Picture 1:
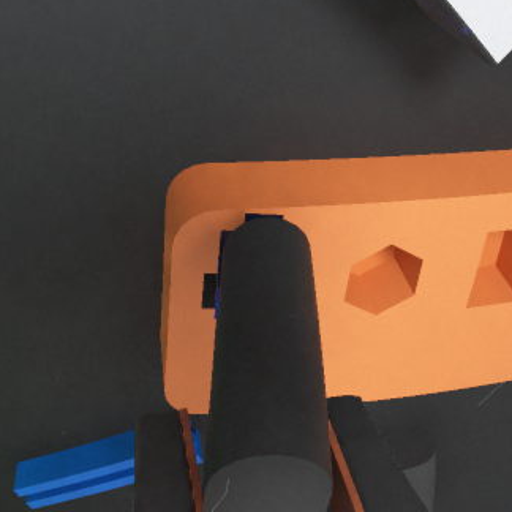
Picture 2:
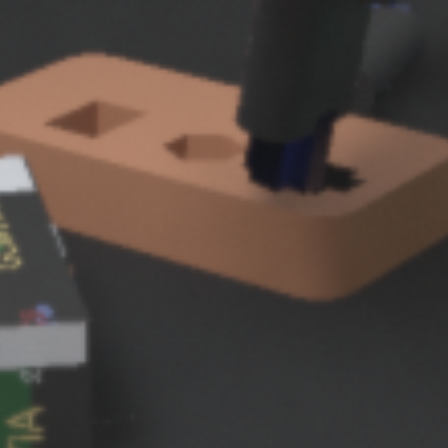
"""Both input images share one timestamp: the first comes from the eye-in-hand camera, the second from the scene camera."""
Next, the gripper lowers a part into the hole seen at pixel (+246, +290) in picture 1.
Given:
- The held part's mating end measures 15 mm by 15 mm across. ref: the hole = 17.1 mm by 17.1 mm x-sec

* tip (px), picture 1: (260, 246)
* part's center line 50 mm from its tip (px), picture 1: (260, 464)
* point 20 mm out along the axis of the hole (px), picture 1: (262, 359)
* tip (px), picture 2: (282, 177)
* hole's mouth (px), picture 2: (320, 178)
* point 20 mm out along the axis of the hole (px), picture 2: (324, 85)
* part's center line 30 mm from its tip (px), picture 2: (308, 40)
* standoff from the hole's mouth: 4 mm
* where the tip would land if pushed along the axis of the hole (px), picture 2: (281, 195)
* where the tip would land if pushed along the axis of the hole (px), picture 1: (256, 235)

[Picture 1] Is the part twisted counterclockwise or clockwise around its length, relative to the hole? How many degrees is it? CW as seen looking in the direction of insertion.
0°

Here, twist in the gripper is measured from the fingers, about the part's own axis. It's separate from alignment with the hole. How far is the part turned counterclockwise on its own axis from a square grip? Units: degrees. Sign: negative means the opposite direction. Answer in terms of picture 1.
0

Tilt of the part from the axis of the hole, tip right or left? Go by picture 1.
right

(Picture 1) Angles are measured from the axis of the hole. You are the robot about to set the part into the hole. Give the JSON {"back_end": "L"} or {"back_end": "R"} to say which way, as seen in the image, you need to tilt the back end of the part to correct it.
{"back_end": "R"}

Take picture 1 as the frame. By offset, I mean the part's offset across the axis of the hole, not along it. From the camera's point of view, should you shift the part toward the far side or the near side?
The far side
